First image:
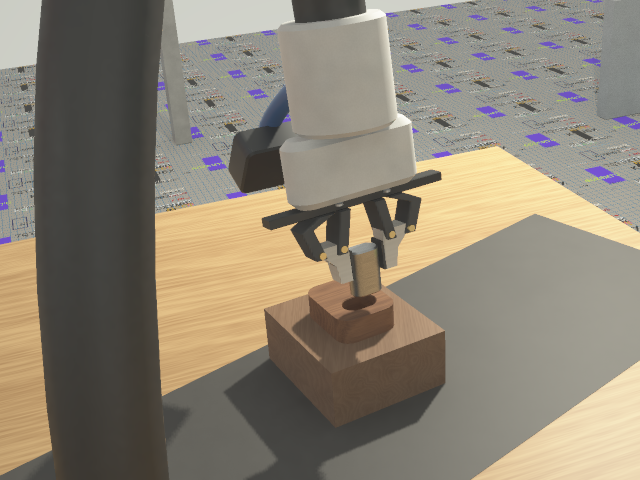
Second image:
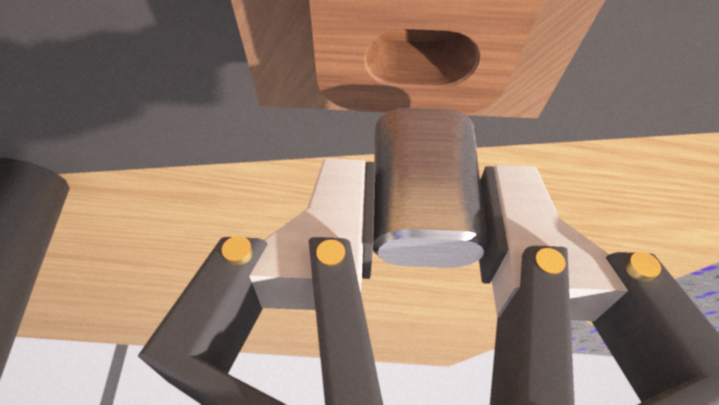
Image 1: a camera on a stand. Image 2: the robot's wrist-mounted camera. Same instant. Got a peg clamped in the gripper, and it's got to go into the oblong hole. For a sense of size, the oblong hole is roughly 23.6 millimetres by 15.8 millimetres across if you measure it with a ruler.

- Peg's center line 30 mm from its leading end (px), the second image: (430, 249)
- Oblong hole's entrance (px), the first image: (358, 302)

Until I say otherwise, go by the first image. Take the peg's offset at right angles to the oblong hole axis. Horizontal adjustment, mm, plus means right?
-5.2 mm

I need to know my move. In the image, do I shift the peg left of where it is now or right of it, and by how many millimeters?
Left of it, 5.2 mm
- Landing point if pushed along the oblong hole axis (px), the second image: (422, 87)
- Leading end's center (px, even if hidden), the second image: (423, 127)
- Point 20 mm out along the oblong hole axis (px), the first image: (357, 275)
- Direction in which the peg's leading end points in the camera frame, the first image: [0.11, 0.93, 0.36]
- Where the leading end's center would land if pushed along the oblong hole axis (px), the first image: (367, 306)
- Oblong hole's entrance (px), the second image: (421, 61)

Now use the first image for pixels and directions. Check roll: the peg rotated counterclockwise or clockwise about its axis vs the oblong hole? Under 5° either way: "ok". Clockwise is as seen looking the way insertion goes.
ok
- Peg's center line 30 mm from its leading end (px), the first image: (361, 248)
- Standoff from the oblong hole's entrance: 11.2 mm
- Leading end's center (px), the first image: (366, 291)
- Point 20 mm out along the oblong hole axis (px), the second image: (423, 137)

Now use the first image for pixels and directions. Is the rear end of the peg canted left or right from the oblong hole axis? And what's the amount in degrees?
Left, 3°

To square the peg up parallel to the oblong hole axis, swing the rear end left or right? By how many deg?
Right, 3°

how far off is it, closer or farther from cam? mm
closer, 6.4 mm

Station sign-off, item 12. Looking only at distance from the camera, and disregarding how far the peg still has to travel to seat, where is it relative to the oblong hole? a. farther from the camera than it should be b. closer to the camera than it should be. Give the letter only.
b

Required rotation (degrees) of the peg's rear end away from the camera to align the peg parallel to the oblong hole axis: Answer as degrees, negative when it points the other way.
-5

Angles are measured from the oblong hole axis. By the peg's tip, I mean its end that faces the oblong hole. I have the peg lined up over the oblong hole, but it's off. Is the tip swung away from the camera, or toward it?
Toward the camera.
